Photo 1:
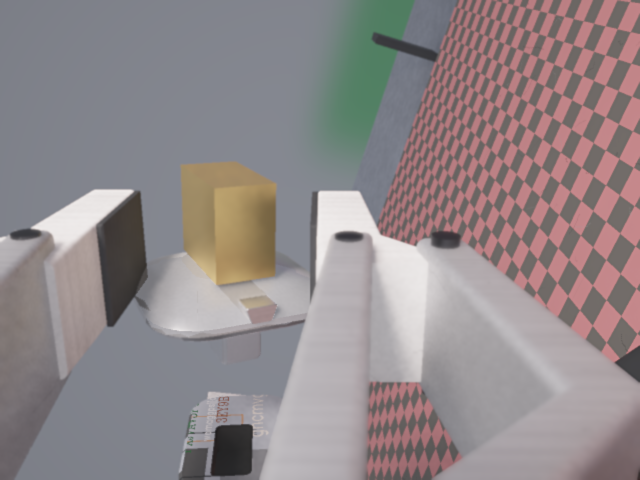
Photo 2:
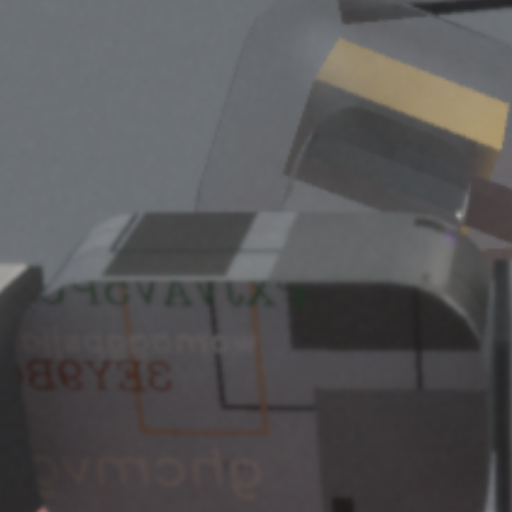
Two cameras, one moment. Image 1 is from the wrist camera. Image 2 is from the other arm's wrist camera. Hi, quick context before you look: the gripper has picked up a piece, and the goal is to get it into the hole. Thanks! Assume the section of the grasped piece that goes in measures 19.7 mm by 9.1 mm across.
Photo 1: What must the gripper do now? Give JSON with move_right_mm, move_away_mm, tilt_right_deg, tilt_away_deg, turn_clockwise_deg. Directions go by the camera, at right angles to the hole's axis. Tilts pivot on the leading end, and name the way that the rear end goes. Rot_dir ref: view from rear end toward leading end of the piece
{"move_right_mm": 0.0, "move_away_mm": -0.3, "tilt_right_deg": -2, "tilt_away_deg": 0, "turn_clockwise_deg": 22}

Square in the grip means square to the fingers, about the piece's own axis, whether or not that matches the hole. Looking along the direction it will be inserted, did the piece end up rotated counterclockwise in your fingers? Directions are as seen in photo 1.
Yes

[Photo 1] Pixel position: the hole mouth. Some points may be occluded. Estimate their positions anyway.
(232, 448)

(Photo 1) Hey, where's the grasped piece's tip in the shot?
(228, 343)

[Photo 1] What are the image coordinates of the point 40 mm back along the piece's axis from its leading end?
(225, 174)

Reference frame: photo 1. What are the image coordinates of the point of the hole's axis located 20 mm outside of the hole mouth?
(229, 376)

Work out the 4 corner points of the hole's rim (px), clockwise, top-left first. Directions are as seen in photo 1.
(215, 425), (253, 423), (251, 474), (209, 477)

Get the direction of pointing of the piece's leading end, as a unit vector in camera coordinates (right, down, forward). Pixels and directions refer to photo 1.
[-0.03, 0.95, 0.31]

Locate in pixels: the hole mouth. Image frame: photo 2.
(334, 331)

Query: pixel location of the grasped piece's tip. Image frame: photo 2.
(369, 219)

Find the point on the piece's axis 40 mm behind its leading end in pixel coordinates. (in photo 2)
(407, 116)

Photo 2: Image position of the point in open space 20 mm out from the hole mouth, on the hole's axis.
(361, 249)

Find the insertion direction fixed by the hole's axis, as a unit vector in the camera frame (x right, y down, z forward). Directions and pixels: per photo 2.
[-0.07, 0.45, -0.89]

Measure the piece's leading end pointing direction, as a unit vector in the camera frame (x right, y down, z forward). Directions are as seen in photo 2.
[-0.07, 0.43, -0.90]

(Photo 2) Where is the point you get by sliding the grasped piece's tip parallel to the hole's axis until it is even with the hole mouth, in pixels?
(331, 331)

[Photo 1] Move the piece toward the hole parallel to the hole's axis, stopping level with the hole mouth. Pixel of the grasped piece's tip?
(232, 448)
